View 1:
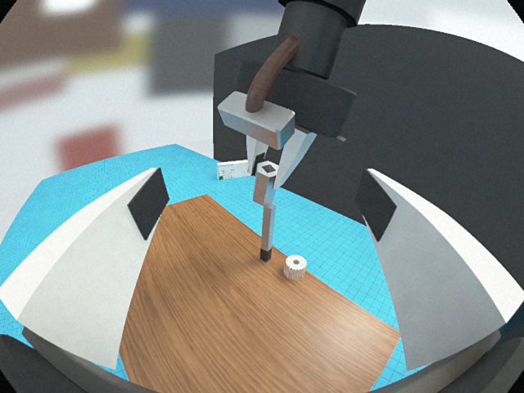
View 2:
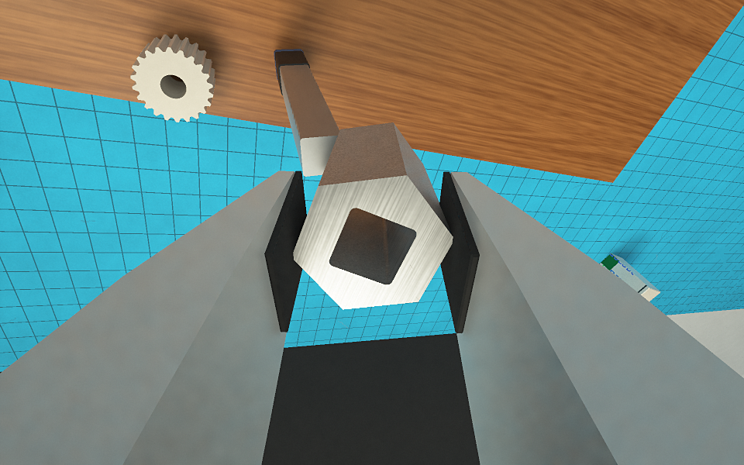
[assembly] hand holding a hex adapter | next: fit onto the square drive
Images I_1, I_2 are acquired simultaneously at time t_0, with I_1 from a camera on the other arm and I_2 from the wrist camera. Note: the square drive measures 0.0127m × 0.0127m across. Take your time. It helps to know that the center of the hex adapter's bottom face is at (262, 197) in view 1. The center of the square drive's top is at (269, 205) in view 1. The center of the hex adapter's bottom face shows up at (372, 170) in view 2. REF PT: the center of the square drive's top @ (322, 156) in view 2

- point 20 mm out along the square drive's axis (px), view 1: (270, 191)
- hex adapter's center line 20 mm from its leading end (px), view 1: (264, 186)
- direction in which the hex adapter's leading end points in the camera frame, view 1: [-0.15, 0.68, 0.71]
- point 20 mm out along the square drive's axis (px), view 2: (335, 191)
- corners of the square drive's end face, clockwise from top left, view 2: (299, 138), (343, 134), (343, 172), (303, 176)
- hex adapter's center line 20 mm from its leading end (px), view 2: (372, 192)
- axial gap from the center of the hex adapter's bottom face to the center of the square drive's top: 5.5 mm
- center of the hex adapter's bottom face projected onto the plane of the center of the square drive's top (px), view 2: (367, 161)
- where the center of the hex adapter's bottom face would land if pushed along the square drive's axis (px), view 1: (262, 201)
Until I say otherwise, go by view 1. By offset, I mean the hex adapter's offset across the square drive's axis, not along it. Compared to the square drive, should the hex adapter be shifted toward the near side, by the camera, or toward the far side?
Toward the near side, 10.2 mm.
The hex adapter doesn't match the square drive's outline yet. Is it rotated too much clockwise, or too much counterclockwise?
It's rotated too much clockwise.
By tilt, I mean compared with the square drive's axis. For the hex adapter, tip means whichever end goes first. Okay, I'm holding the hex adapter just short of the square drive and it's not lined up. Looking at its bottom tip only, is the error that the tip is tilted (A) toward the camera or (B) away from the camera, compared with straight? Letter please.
B
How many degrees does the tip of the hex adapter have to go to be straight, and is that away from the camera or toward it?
19°, toward the camera
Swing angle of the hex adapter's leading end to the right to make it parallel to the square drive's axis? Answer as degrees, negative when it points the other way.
+7
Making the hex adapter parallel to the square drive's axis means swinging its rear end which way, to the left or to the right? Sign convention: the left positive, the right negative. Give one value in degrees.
+7
